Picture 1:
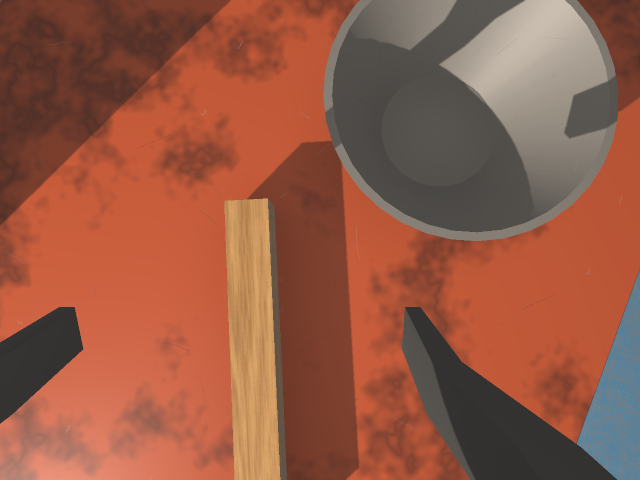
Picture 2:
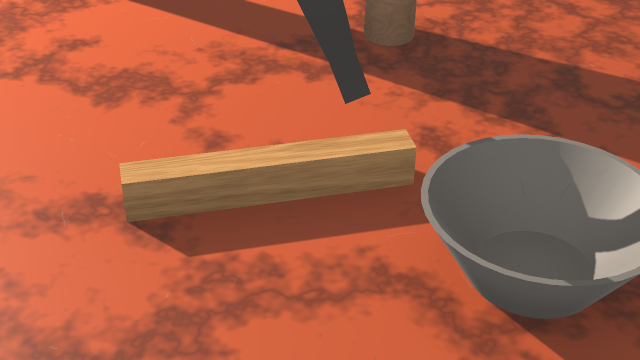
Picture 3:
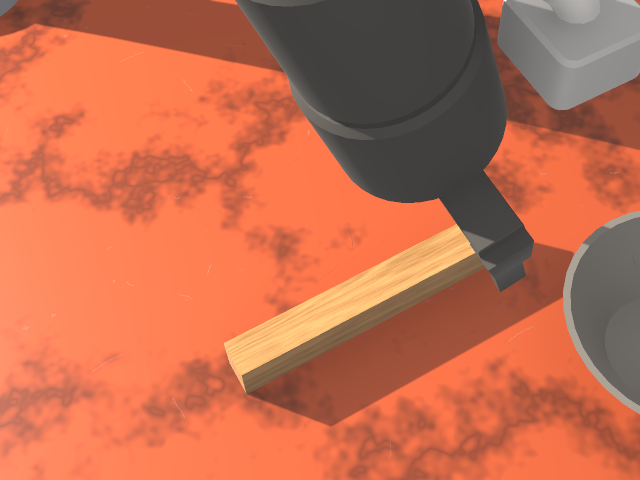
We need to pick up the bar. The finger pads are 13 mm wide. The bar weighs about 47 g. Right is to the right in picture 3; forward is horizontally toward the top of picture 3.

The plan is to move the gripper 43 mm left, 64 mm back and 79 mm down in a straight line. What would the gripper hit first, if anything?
The bar
